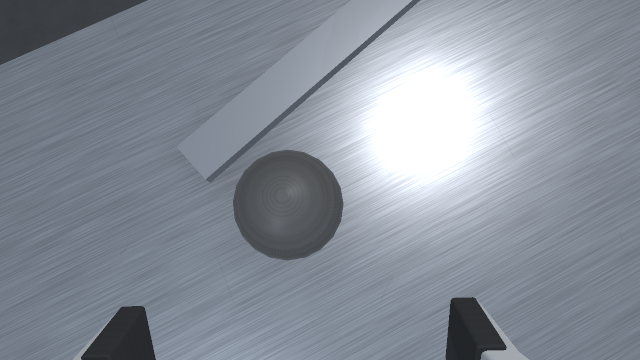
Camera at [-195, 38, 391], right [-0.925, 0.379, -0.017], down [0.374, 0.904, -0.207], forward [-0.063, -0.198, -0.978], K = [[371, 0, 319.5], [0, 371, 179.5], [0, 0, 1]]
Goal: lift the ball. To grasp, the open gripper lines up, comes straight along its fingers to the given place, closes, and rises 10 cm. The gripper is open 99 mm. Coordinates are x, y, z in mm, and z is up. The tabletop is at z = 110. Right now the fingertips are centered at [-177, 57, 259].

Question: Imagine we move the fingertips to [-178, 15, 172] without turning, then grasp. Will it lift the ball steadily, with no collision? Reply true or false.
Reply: false

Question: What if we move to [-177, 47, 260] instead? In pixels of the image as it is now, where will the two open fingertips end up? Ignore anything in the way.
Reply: [142, 309] and [435, 301]

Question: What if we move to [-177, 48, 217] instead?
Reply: [189, 298] and [408, 292]

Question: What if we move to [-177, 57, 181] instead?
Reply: [218, 306] and [401, 302]

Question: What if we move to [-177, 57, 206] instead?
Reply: [203, 313] and [411, 308]

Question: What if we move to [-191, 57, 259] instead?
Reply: [192, 319] and [486, 311]
